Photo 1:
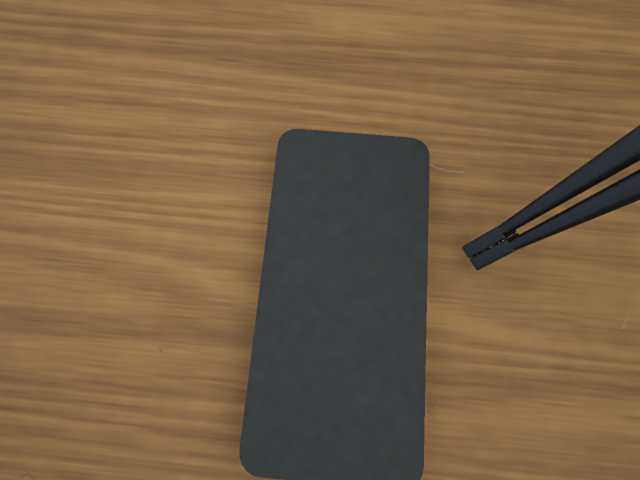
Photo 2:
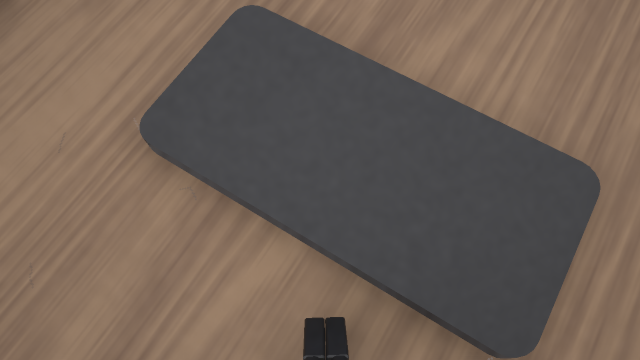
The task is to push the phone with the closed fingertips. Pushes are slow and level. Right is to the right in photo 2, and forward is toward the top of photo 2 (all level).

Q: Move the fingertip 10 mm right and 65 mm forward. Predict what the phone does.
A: It slides along with almost no turn.

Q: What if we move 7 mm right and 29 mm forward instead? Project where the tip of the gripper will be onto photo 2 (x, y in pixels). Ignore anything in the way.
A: (344, 252)
